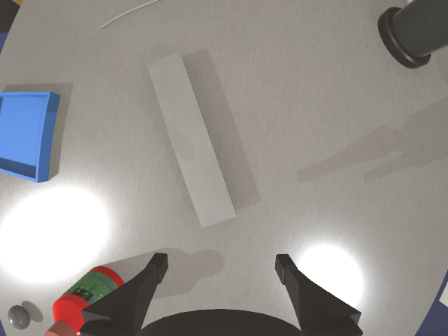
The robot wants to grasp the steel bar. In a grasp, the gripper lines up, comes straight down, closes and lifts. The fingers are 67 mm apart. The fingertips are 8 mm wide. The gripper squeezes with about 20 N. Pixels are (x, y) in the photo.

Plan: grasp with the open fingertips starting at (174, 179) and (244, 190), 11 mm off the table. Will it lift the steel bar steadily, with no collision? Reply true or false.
false
